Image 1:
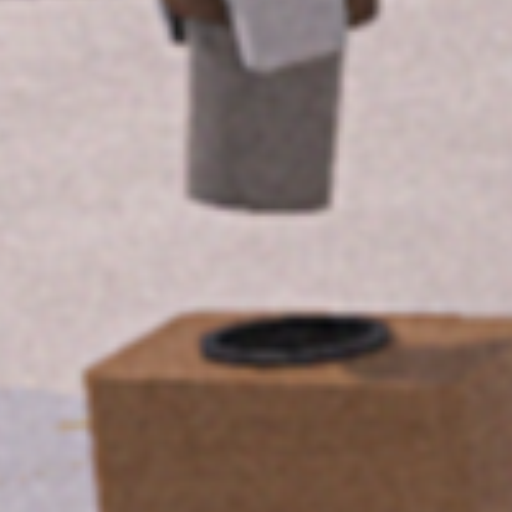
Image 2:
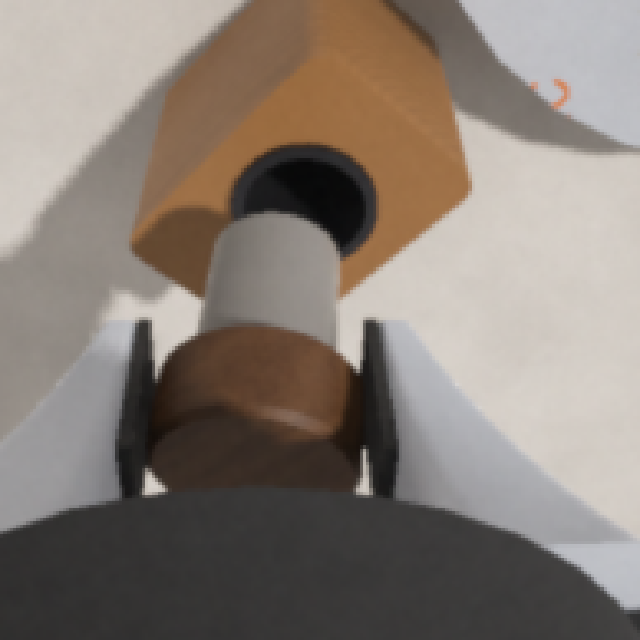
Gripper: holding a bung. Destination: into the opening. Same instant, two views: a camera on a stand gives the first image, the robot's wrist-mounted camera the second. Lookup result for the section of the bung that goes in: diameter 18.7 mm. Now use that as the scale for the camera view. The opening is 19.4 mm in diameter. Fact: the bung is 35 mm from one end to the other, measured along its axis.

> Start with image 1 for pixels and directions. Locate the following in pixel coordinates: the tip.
[258, 199]
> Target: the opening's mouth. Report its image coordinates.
[293, 334]
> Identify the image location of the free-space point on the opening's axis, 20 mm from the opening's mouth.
[276, 171]
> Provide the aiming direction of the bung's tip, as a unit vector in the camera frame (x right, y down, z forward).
[-0.04, 1.00, 0.07]
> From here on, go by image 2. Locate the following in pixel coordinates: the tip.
[276, 259]
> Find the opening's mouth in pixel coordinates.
[304, 210]
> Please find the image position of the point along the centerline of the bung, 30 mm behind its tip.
[256, 437]
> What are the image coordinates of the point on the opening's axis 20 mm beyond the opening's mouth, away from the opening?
[304, 291]
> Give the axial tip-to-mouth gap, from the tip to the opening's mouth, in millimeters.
17.8 mm
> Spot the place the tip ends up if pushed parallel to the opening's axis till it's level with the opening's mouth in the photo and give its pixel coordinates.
[279, 189]
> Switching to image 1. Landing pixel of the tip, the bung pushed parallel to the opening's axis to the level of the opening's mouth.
[273, 345]
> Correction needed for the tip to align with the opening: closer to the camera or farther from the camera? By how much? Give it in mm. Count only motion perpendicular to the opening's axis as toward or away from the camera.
Farther, 5.0 mm
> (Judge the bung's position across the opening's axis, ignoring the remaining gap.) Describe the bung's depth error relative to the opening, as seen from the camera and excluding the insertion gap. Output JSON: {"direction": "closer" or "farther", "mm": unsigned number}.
{"direction": "closer", "mm": 5.0}
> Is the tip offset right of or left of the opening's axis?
Left
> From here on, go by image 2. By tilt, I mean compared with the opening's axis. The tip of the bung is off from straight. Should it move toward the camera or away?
away
